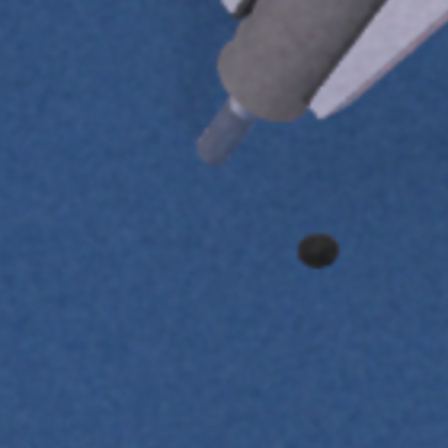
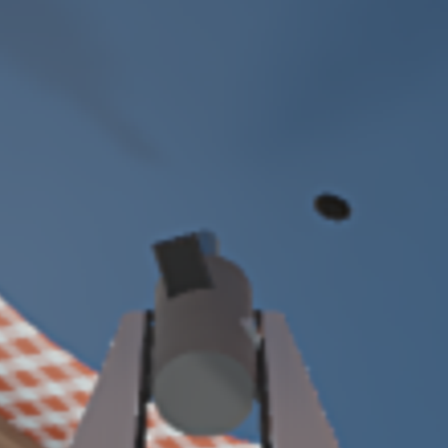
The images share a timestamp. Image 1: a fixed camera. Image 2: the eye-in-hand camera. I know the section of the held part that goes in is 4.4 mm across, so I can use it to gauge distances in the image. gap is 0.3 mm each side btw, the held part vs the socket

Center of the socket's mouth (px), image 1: (318, 250)
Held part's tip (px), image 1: (211, 152)
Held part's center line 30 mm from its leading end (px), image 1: (318, 7)
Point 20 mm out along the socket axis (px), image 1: (302, 159)
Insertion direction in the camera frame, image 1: [0.00, 0.46, 0.89]
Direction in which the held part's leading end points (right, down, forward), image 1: [-0.53, 0.47, 0.71]
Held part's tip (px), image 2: (203, 244)
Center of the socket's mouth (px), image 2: (332, 207)
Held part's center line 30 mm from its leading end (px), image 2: (203, 355)
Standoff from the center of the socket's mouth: 9.1 mm
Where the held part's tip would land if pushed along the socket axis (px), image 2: (225, 195)
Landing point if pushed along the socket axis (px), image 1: (221, 193)
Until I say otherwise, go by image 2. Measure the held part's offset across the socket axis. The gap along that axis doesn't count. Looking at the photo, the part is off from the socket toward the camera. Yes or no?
No
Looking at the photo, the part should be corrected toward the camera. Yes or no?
Yes
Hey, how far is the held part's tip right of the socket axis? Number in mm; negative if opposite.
-14.4
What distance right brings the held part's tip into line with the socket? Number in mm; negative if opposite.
+14.4
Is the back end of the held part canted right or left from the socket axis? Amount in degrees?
Right, 11°
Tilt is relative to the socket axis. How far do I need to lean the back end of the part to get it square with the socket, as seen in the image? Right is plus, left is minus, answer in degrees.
-11°
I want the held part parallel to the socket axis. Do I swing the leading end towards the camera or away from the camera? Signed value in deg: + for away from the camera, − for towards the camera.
-30
